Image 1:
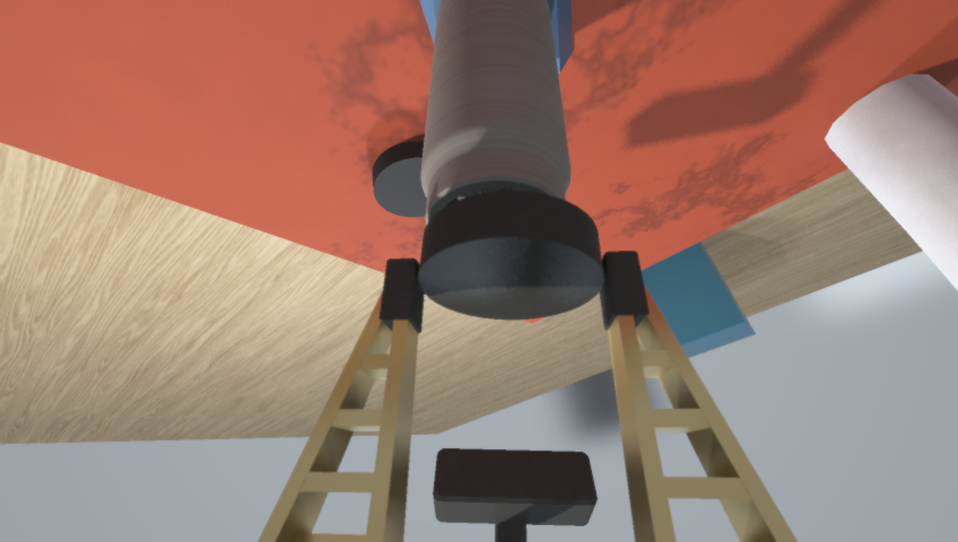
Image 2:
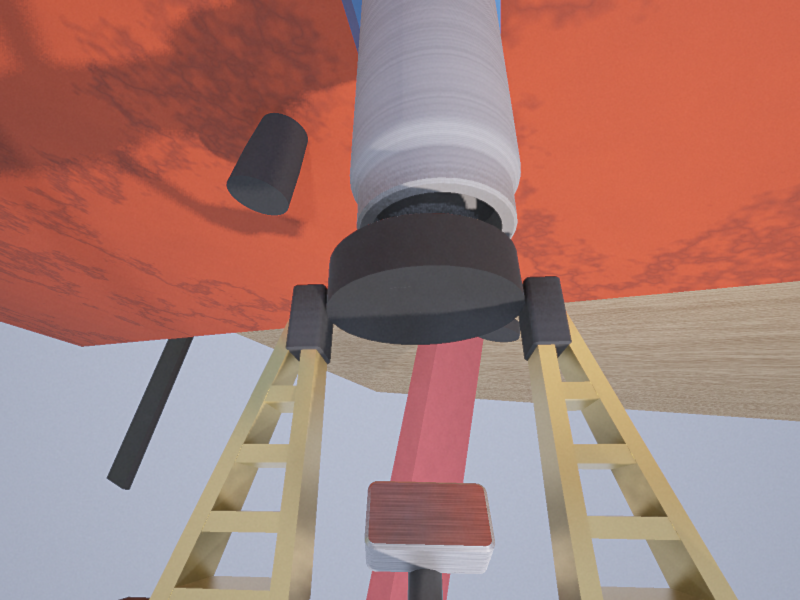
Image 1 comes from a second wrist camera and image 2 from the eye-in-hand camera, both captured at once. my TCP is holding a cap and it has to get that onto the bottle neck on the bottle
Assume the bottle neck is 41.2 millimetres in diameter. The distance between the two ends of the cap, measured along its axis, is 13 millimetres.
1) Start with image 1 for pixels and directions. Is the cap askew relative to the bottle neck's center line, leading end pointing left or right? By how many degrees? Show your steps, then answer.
Leading end at [509, 245]
10 mm back along its center line: [509, 277]
If it were straight, that would be at [510, 277]
The difference has a component of 1.0 px left
At about 3.8 px/mm, that's 1.0 / 3.8 = 0.3 mm
Its tail end leans asin(0.3 / 10) = 2° that way, so its leading end points right
Final answer: right, 2°
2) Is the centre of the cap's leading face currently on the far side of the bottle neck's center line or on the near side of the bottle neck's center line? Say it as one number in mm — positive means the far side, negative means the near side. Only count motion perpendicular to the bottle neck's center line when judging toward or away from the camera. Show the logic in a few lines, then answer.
Image 1: leading end at [509, 245], bottle neck at [495, 226]
Image 2: leading end at [422, 268], bottle neck at [435, 234]
Let g be the gap along the axis, d the offset away from image 1's camera, and s the offset to the right in image 1
s ≈ 3.7 mm
In image 1 it looks 5.4 mm out along the axis: 0.82 g + 0.57 d - 0.01 s = 5.4
In image 2 it looks 8.5 mm out along the axis: 0.83 g - 0.56 d - 0.03 s = 8.5
Solving: g = 8.5 mm, d = -2.7 mm
Final answer: -2.7
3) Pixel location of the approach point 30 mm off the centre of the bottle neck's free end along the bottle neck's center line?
[497, 322]
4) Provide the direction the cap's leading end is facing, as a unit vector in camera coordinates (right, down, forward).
[0.04, -0.88, 0.47]
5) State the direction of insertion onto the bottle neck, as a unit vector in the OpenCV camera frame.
[0.01, -0.88, 0.47]
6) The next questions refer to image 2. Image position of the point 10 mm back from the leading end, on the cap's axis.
[423, 303]
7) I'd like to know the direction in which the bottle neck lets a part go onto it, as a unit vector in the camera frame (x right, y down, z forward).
[0.01, -0.90, 0.43]
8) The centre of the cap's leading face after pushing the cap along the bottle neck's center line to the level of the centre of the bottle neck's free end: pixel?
[421, 240]
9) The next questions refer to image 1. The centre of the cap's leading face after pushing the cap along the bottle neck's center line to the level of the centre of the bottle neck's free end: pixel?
[508, 220]
